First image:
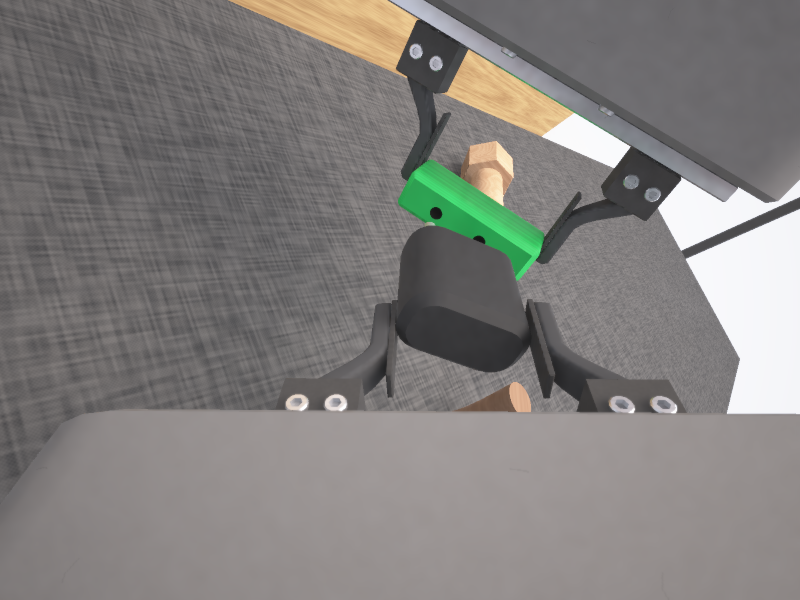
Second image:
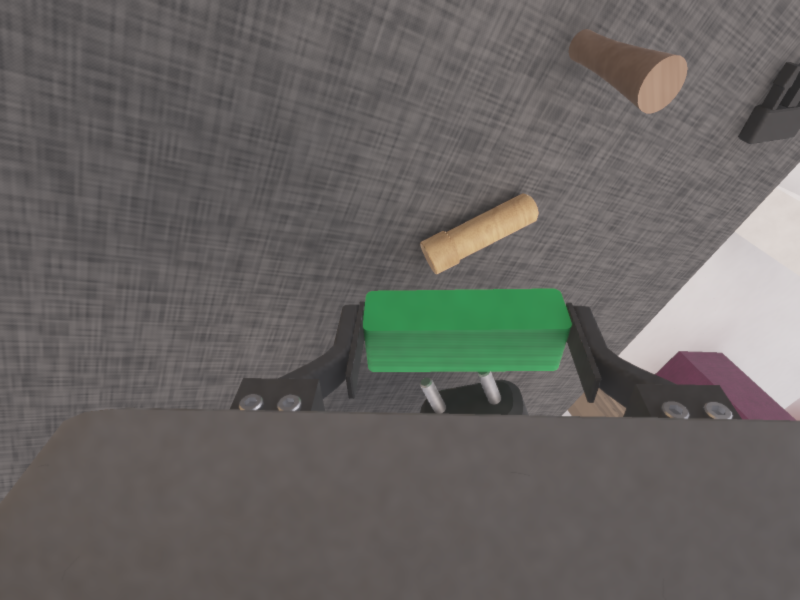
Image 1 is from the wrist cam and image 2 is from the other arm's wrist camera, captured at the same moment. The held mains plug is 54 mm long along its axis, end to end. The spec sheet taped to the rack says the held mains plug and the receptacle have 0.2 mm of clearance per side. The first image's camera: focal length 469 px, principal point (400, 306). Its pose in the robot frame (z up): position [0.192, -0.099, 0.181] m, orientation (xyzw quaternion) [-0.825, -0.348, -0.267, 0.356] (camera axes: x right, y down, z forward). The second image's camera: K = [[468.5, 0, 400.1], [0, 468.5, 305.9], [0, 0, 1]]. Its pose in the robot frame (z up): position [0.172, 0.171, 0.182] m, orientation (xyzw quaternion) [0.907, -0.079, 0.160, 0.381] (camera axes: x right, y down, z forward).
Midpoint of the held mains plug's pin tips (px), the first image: (453, 236)
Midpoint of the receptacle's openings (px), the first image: (457, 227)
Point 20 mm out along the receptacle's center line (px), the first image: (441, 248)
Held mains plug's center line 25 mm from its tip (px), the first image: (458, 277)
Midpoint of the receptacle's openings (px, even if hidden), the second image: (451, 352)
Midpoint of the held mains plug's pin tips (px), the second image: (453, 376)
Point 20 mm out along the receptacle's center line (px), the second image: (449, 391)
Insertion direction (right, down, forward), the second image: [-0.03, -0.72, -0.69]
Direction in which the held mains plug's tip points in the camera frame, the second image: [-0.37, -0.71, -0.60]
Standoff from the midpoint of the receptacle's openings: 10 mm
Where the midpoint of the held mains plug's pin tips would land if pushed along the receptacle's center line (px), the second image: (455, 355)
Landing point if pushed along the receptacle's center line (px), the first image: (461, 226)
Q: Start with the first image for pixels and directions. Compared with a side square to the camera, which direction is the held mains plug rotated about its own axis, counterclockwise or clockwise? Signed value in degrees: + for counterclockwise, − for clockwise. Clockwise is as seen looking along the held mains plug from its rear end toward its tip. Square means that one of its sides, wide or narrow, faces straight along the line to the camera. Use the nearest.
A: -33
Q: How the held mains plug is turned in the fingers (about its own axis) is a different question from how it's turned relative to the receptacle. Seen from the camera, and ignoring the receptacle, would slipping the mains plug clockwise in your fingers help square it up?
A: No
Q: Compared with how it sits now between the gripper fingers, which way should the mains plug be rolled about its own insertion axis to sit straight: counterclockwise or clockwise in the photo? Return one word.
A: counterclockwise
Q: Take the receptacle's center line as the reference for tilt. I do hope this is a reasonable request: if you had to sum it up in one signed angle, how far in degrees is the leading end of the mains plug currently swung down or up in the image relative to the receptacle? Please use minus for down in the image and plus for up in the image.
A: +6°
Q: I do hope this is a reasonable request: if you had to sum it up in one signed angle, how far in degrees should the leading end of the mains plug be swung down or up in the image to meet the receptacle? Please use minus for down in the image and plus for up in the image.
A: -6°
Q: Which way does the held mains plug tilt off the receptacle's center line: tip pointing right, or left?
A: Left
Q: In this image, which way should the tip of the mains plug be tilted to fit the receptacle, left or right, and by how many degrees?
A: Right, 19 degrees
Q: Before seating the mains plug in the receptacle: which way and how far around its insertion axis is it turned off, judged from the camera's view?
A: counterclockwise 2°
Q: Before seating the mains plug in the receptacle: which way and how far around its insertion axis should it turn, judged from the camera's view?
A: clockwise 2°
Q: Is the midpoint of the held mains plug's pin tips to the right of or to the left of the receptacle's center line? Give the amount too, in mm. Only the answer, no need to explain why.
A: 1 mm right
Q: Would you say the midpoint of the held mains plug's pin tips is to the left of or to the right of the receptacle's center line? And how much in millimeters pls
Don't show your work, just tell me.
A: 1 mm right
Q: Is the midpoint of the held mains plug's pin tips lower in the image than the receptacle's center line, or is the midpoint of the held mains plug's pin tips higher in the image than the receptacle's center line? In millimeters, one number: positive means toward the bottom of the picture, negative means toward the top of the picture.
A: -1
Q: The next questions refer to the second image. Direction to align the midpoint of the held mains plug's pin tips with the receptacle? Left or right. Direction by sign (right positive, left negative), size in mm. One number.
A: -1
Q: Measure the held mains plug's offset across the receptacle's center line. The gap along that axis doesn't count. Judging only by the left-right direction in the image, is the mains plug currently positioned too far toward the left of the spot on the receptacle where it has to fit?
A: No
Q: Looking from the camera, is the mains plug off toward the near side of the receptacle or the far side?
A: Near side
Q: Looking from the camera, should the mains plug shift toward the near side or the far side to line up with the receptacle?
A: Far side
